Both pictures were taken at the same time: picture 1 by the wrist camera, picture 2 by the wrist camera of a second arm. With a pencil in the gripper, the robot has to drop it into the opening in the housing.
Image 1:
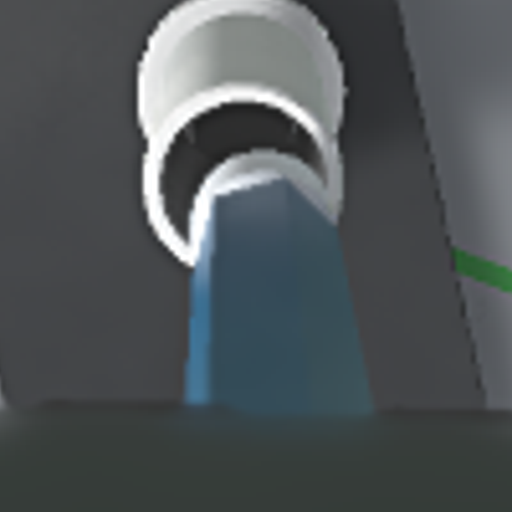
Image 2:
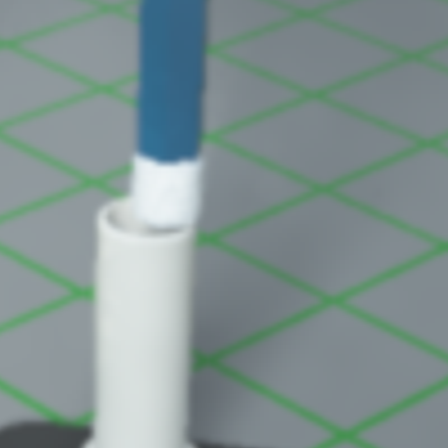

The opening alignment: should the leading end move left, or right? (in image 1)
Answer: left
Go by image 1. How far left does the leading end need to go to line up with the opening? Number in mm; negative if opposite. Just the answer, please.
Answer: 1.5
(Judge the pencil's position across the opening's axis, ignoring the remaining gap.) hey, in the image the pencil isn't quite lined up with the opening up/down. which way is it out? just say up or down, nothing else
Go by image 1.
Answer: down
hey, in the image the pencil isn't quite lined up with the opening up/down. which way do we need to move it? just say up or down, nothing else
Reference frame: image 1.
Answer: up
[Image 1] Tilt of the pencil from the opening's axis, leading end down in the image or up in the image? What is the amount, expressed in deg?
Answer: 0°
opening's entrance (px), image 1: (243, 183)
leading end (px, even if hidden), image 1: (263, 217)
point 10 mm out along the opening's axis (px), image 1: (244, 209)
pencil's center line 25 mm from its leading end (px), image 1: (268, 292)
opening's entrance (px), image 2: (147, 217)
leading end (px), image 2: (166, 216)
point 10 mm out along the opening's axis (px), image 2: (149, 157)
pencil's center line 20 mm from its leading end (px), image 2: (171, 92)
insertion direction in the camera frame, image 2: [-0.01, 0.76, 0.65]
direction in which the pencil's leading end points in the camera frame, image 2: [-0.01, 0.76, 0.65]
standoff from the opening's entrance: 0.1 mm
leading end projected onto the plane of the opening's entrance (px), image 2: (166, 217)
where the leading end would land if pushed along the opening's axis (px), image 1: (263, 217)
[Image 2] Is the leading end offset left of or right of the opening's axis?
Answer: right
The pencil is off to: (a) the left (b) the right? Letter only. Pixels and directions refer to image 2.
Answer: b
